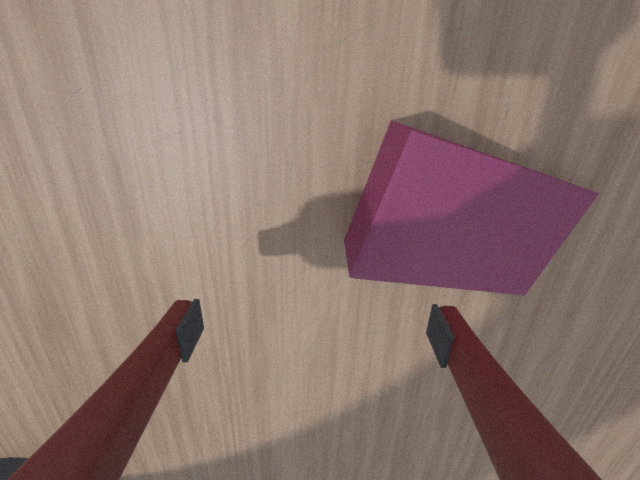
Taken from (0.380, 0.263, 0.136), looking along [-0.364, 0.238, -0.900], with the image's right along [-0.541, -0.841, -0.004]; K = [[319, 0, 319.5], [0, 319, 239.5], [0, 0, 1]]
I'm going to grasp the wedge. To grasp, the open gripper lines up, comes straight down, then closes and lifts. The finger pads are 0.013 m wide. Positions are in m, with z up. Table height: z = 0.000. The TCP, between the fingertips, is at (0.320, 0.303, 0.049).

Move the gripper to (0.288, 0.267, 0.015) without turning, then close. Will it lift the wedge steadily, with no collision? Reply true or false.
false
